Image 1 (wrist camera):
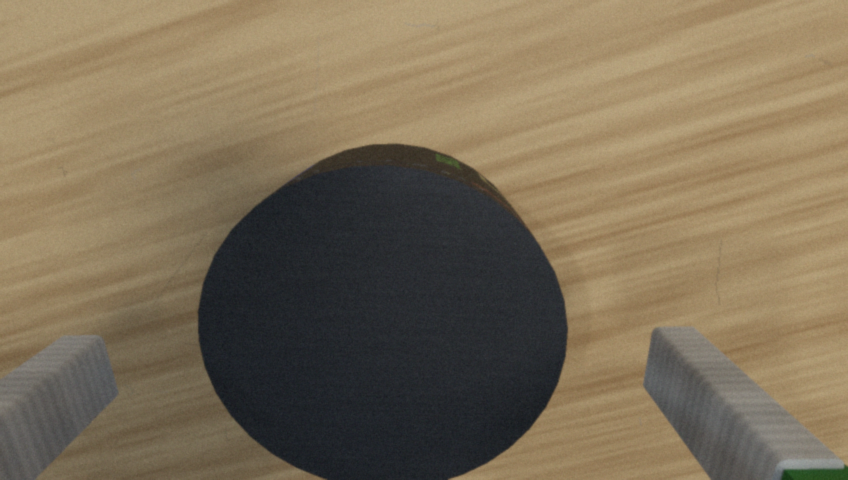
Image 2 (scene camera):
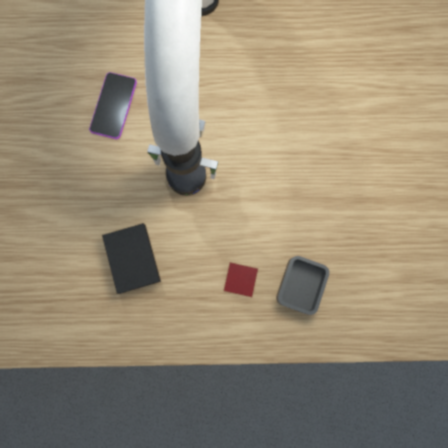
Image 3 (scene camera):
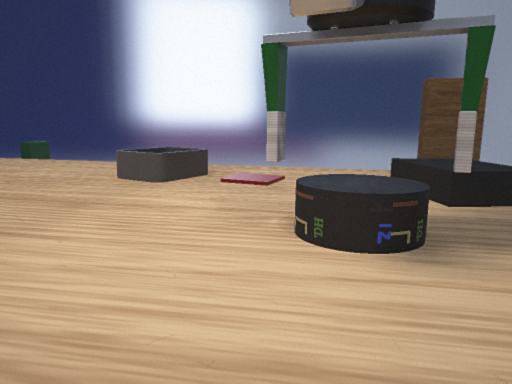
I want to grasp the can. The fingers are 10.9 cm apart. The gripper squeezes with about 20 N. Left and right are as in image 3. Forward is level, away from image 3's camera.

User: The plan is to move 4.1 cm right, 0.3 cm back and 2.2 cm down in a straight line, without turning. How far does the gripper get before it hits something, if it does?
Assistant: About 2.6 cm
